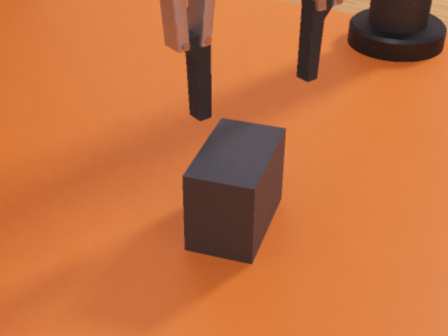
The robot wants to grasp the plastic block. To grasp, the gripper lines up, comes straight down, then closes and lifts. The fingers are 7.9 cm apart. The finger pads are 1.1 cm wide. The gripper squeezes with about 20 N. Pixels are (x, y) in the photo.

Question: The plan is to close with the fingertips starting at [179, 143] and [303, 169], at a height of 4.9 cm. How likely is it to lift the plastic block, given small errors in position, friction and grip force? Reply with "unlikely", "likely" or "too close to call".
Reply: likely
